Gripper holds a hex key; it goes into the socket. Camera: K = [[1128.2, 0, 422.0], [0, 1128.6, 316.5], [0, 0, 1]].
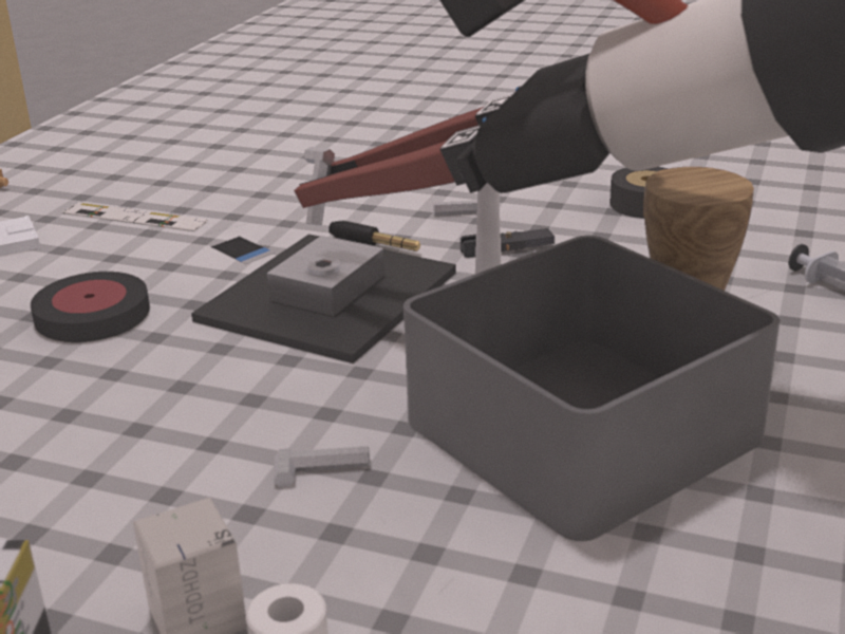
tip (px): (313, 224)
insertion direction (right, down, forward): [0.03, 0.88, 0.47]
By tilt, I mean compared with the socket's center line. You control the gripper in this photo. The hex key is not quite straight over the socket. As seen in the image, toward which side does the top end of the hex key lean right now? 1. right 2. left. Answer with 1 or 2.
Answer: 1
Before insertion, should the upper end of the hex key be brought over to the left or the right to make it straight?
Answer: left
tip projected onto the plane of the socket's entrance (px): (316, 262)
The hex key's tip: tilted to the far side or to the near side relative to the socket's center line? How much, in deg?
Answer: near side, 22°
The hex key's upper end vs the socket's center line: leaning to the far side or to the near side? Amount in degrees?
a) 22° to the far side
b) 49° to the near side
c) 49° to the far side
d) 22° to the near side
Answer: a
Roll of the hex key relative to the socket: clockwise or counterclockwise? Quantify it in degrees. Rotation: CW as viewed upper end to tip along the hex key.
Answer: Can't tell exactly from this view: somewhere between 32° clockwise and 2° clockwise. A closer look or another angle would help.
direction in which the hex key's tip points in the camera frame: [-0.15, 0.98, 0.10]
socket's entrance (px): (323, 263)
